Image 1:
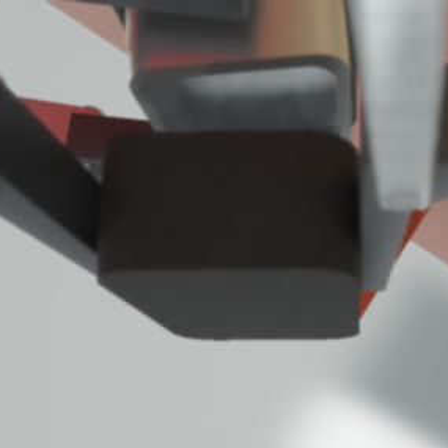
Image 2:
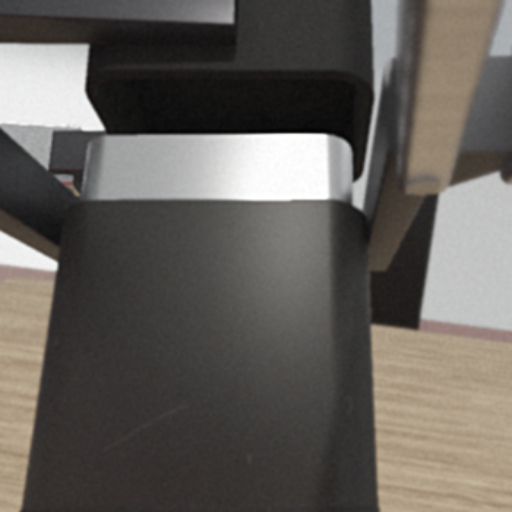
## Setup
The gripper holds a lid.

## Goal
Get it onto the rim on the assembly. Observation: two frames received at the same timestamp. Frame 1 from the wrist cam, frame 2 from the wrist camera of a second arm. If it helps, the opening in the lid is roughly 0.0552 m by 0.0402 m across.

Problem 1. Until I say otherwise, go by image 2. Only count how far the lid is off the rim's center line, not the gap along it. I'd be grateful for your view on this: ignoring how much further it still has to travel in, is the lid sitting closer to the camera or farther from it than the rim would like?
closer

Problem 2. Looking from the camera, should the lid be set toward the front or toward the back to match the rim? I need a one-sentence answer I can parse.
It should be set toward the back.

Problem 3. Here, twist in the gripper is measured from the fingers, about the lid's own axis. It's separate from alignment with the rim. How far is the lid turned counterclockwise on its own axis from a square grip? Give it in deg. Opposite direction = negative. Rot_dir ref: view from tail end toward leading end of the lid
0

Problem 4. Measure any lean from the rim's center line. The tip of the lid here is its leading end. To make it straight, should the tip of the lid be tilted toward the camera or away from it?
The tip should be tilted 5° toward the camera.

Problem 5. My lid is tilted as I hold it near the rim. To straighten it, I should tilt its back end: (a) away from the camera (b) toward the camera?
a

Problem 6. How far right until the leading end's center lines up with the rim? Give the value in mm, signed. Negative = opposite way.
-2
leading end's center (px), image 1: [253, 204]
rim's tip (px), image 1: [259, 143]
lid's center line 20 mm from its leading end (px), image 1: [251, 296]
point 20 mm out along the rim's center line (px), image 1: [266, 234]
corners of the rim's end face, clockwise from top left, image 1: [117, 71], [349, 50], [352, 190], [200, 203]
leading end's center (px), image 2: [239, 139]
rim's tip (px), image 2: [230, 192]
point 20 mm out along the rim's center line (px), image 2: [233, 120]
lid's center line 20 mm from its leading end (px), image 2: [242, 65]
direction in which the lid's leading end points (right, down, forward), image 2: [0.01, 0.97, -0.24]
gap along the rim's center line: 12 mm
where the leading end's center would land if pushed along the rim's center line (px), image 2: [237, 186]
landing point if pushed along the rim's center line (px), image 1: [249, 149]

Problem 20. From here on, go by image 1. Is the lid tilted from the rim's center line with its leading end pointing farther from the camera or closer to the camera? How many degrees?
closer, 1 deg
